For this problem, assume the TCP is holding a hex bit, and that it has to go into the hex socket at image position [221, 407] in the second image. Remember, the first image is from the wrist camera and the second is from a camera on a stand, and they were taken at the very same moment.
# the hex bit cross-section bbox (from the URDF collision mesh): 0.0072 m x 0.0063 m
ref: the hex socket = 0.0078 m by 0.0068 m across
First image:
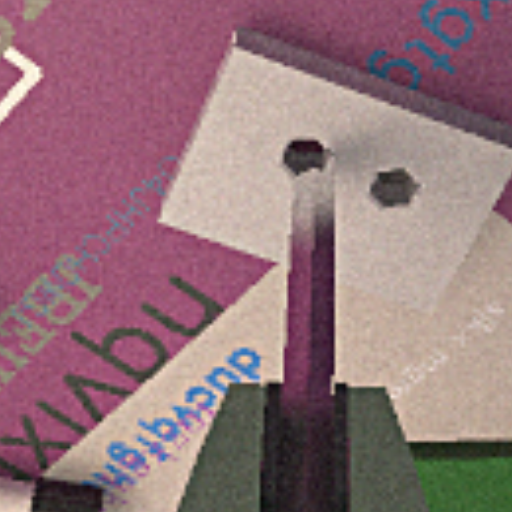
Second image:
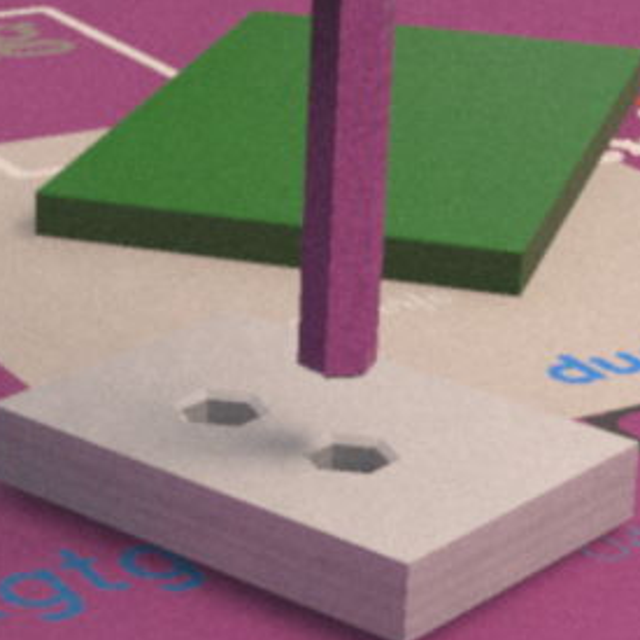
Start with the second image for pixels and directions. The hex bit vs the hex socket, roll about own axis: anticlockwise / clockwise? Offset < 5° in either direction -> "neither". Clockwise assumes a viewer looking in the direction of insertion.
Anticlockwise
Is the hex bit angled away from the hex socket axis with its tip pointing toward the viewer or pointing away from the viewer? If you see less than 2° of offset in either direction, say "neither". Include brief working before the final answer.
If it were straight, the hex bit would be seen about 68° from end-on
It's seen about 68° from end-on
Its back end leans 68 - 68 = 0°
Answer: neither
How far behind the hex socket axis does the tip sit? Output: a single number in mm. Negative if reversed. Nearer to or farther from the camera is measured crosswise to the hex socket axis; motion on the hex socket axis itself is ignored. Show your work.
The second image: tip at [336, 366], hex socket at [221, 407]
The first image: tip at [314, 186], hex socket at [394, 190]
Let g be the gap along the axis, d the offset away from the second image's camera, and s the offset to the right in the second image
s ≈ 10.3 mm
In the second image it looks 3.9 mm out along the axis: 0.92 g + 0.39 d - 0.01 s = 3.9
In the first image it looks -1.3 mm out along the axis: 0.55 g + 0.82 d + 0.18 s = -1.3
Solving: g = 8.4 mm, d = -9.5 mm
Answer: -9.5
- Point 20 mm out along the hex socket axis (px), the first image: [398, 264]
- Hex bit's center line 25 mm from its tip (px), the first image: [311, 284]
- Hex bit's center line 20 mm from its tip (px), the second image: [346, 148]
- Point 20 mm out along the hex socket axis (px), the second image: [227, 201]
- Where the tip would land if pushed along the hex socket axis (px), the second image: [332, 452]
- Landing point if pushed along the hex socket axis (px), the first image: [315, 157]
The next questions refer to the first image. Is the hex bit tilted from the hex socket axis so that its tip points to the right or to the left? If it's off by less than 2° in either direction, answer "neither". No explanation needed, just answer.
neither
